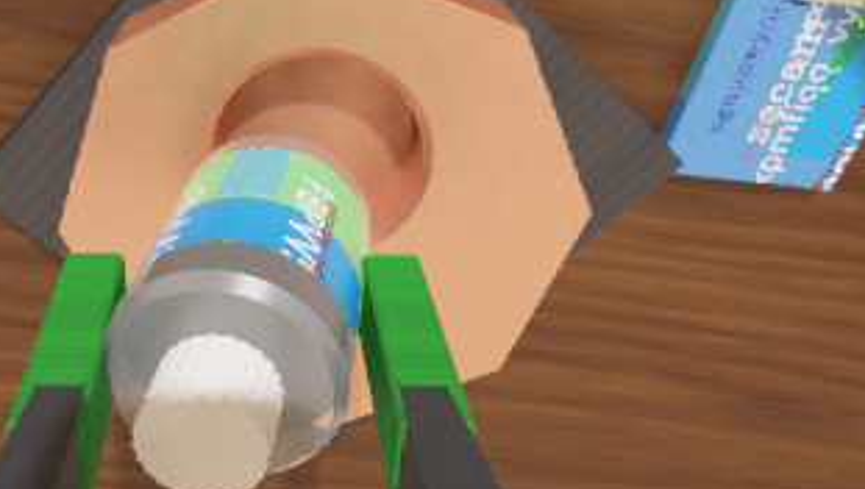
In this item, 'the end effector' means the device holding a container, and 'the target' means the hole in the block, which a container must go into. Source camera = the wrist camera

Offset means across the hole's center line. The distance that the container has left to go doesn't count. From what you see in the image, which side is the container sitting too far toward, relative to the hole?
The left
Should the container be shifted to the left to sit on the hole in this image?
No
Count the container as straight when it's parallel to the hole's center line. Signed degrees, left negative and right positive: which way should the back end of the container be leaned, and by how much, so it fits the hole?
+7°
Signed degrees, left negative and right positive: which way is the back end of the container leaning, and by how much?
-7°
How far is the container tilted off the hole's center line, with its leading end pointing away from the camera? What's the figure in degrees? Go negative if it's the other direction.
0
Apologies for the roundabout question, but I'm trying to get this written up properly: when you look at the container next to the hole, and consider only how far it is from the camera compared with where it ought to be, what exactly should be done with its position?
Move it closer to the camera
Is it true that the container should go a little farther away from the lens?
No
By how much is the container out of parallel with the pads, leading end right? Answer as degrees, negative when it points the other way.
11
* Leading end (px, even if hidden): [276, 218]
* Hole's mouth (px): [316, 160]
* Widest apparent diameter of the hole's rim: 212 px
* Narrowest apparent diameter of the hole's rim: 193 px
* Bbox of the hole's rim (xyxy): [210, 59, 422, 252]
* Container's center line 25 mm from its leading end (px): [253, 287]
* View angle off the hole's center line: 24°
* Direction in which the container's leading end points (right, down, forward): [0.17, -0.44, 0.88]
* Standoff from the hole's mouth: 13.7 mm
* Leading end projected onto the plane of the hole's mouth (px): [278, 186]
